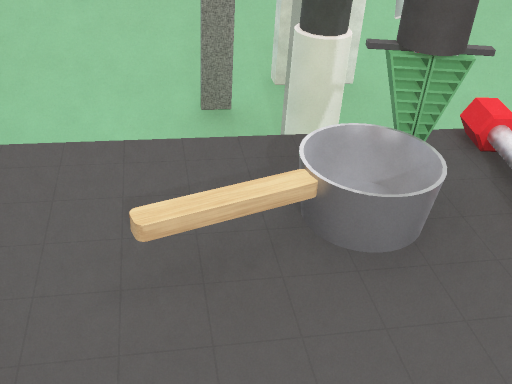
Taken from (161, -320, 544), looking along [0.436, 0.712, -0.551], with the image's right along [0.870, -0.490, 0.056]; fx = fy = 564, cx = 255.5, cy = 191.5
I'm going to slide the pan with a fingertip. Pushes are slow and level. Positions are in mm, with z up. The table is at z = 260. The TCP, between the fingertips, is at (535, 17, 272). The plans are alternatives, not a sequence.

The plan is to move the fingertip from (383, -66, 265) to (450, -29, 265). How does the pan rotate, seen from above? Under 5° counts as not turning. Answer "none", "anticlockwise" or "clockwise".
anticlockwise

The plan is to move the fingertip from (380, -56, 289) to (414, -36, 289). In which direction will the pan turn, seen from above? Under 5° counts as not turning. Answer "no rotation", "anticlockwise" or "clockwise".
no rotation
